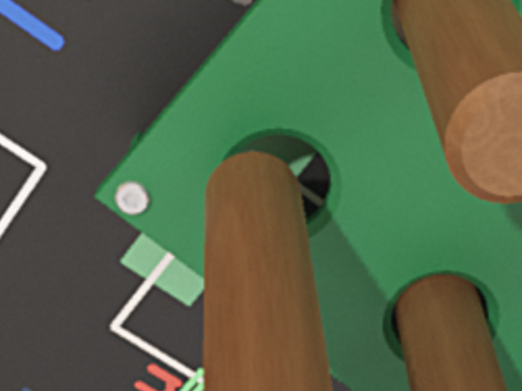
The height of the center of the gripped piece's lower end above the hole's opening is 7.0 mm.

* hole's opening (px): [278, 188]
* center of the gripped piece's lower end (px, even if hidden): [252, 192]
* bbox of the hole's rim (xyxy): [225, 138, 331, 236]
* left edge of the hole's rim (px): [225, 188]
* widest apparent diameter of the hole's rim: 106 px
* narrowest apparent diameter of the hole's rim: 98 px
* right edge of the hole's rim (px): [331, 189]
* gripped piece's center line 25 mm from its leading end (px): [257, 254]
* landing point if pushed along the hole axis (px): [253, 177]
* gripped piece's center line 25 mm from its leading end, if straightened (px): [250, 254]
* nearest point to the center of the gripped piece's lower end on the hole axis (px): [278, 204]

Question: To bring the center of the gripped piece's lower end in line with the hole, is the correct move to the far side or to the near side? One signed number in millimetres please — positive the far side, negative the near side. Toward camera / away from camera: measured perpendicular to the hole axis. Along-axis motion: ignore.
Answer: 2

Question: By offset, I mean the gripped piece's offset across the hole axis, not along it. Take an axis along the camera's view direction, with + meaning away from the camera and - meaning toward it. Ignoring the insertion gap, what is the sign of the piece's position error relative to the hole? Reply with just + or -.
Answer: -

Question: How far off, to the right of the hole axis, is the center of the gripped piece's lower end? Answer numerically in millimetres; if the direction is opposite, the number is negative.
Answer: -5

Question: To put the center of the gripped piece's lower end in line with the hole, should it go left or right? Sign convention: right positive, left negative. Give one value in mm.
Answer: 5

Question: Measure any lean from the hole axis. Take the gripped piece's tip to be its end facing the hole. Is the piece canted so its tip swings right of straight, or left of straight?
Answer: Left

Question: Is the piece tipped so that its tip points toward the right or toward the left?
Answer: Its tip points toward the left.
